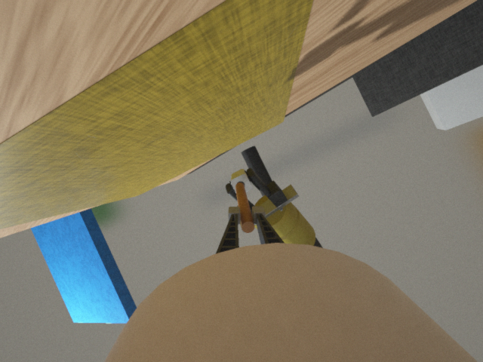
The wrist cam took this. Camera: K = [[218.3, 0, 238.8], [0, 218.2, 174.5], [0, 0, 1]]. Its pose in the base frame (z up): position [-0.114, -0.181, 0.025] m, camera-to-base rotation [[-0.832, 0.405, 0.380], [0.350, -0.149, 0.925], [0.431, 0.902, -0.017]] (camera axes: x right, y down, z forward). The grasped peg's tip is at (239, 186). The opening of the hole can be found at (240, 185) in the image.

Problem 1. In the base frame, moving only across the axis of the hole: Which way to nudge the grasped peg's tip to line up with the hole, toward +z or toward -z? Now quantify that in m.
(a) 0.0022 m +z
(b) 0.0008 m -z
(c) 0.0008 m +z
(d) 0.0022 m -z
a
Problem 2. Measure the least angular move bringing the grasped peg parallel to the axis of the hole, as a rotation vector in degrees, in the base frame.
[8, -3, -1]
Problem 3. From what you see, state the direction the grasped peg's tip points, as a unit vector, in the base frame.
[0.29, 0.89, -0.35]
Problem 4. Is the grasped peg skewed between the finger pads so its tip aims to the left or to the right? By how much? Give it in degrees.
2.9° left
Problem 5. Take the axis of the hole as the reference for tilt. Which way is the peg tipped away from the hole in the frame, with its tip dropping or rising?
rising
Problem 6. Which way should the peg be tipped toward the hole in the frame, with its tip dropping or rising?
dropping
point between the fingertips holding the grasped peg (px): (245, 211)
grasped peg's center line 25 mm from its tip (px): (241, 196)
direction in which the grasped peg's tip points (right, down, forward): [-0.08, -0.33, 0.94]
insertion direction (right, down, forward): [-0.02, -0.20, 0.98]
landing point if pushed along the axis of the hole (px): (239, 183)
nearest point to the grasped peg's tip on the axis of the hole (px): (241, 188)
